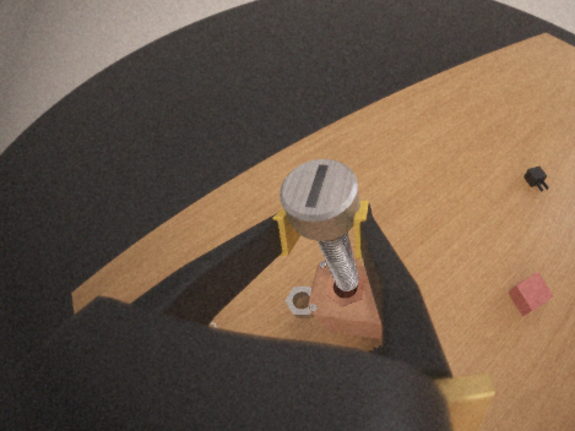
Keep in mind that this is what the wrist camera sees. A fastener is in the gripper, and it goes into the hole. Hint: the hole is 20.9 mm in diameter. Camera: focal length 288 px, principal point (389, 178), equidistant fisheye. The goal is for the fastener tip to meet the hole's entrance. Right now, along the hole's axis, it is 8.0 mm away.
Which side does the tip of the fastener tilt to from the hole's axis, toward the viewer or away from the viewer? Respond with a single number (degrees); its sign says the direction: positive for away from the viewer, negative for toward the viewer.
-1

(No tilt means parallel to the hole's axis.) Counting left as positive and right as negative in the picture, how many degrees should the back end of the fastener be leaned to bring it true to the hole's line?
-2°

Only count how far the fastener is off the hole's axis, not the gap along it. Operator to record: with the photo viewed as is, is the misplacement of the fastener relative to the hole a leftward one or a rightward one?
Rightward

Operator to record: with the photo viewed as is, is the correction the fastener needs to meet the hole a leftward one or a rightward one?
Leftward

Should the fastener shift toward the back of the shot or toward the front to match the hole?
Toward the front

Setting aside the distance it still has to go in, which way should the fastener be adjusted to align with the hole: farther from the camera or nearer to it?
Nearer
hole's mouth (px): (345, 286)
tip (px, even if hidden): (347, 280)
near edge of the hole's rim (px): (348, 298)
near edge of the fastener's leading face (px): (349, 290)
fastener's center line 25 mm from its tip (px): (343, 268)
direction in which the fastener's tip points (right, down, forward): [-0.01, 0.66, 0.76]
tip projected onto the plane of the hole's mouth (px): (347, 283)
